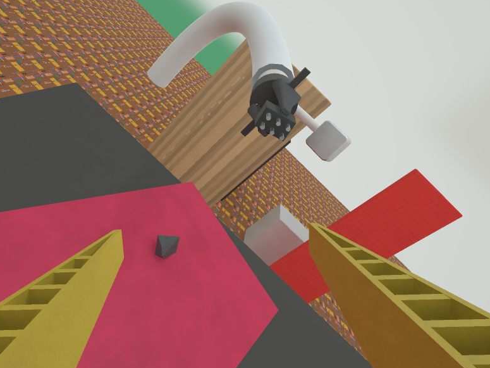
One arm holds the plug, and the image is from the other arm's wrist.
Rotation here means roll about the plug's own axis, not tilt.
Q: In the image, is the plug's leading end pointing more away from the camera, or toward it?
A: toward
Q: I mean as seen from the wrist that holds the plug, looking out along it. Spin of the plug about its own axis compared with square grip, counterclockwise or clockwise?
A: clockwise
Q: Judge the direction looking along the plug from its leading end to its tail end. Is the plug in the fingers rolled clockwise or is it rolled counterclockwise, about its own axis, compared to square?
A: counterclockwise
